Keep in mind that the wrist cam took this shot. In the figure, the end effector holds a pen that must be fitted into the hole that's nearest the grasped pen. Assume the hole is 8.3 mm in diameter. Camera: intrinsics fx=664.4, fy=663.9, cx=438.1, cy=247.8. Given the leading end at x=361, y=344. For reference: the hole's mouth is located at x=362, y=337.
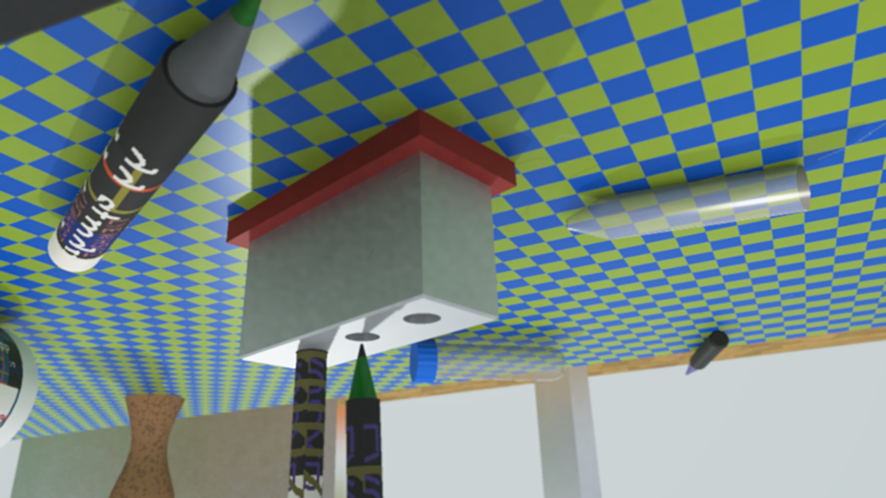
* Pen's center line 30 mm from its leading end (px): x=364, y=480
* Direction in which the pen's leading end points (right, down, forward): [-0.06, -0.92, 0.38]
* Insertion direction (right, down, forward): [-0.03, -0.92, 0.39]
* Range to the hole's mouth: 15.6 cm
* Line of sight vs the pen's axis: 75.5°
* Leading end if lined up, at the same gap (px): x=362, y=343
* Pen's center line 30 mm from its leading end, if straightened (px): x=359, y=481
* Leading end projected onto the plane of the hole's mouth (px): x=361, y=338
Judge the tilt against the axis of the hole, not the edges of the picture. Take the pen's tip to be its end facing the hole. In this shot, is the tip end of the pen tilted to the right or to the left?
It's tilted to the left.
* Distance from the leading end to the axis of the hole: 1 mm
